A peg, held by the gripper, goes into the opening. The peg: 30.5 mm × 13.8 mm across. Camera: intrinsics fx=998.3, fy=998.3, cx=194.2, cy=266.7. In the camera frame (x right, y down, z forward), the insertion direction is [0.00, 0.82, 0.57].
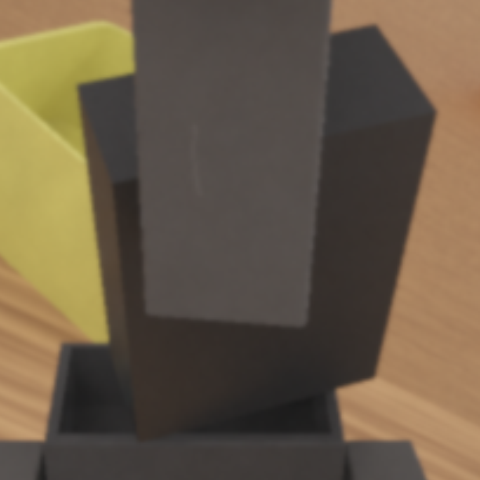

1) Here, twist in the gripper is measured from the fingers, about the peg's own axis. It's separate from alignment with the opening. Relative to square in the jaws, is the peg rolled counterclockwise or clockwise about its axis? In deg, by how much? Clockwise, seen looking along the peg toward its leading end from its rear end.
Counterclockwise, 24.4°
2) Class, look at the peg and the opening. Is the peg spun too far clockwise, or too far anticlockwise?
anticlockwise
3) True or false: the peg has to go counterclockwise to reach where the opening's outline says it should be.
False.
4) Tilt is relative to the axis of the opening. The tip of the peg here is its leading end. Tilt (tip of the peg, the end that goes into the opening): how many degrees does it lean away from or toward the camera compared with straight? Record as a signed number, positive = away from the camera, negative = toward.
14.9°
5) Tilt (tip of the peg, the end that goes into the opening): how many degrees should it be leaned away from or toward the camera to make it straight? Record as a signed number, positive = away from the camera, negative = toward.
-14.9°
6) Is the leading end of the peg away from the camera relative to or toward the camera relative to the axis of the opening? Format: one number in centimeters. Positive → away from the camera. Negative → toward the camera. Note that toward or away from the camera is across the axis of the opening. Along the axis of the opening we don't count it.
0.1
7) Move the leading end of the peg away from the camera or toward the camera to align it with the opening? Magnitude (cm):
Toward, 0.1 cm
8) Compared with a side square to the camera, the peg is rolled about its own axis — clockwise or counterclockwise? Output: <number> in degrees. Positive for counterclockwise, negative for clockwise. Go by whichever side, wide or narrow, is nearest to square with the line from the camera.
21.1
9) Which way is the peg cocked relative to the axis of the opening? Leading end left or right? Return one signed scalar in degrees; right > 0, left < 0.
0.0
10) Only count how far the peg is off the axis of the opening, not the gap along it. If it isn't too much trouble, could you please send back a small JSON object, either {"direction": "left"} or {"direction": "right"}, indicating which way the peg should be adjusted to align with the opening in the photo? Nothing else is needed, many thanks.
{"direction": "left"}
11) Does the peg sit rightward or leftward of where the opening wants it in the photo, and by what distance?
Rightward, 6 mm
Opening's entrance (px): [194, 388]
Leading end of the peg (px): [241, 365]
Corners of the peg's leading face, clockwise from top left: [110, 352], [333, 296], [375, 379], [138, 443]
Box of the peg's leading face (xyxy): [110, 296, 375, 443]
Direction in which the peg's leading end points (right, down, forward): [0.01, 0.64, 0.77]
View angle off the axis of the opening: 48.0°
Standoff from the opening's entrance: 0.3 cm
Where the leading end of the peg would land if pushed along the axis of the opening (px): [240, 384]
